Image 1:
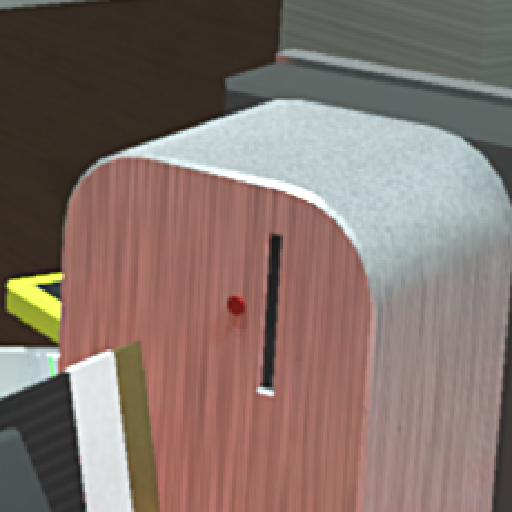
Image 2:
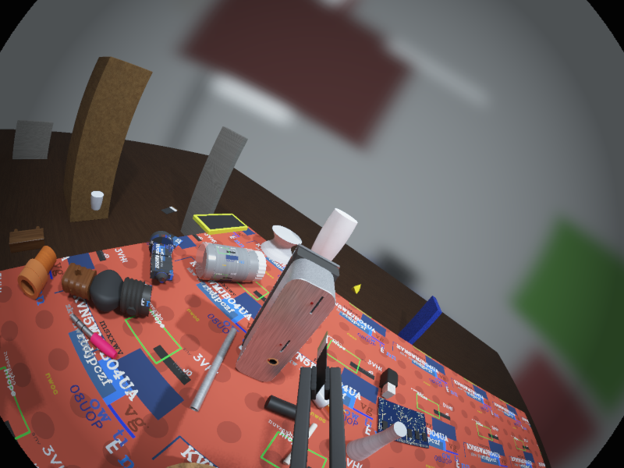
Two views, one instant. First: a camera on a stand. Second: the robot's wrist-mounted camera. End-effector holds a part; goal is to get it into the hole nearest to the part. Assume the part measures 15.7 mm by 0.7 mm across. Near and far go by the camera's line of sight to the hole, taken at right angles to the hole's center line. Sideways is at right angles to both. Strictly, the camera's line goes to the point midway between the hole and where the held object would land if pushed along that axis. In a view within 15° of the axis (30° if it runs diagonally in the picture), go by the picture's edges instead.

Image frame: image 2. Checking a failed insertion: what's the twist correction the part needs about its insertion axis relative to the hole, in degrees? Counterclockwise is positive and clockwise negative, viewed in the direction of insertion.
-11°

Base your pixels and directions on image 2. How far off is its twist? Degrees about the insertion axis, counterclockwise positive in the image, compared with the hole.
+11

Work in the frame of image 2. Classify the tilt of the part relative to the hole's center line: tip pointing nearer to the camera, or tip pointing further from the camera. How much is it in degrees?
Further, 1°

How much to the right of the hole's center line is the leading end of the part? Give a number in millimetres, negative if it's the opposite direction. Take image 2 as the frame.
+4.2

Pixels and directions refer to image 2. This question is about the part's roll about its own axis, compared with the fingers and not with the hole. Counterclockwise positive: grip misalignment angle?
-19°

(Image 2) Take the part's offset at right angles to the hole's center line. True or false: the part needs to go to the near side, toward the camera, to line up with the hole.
True

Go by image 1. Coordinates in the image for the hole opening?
(269, 313)

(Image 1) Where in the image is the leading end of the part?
(148, 428)

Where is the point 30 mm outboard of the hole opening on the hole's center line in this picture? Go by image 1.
(97, 398)

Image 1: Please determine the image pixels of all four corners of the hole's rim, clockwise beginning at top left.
(268, 234), (280, 237), (270, 392), (259, 389)

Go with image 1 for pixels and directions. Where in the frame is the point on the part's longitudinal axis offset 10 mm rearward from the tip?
(78, 461)

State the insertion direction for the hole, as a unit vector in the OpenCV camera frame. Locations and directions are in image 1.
[0.63, -0.13, 0.77]

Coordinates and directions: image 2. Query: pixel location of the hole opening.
(316, 305)

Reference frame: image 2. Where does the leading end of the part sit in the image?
(322, 340)

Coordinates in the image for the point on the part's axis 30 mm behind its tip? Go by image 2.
(320, 380)

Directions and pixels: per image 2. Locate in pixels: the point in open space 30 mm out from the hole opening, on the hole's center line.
(315, 335)

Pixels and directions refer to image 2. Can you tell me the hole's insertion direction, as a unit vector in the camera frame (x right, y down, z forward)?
[0.04, -0.30, 0.95]

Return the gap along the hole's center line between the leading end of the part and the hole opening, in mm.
30.0 mm

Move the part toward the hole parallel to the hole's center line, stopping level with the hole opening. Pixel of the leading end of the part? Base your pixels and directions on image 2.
(322, 310)

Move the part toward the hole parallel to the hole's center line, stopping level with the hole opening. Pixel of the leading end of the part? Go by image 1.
(317, 338)

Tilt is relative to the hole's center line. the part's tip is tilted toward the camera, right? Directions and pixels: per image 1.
yes
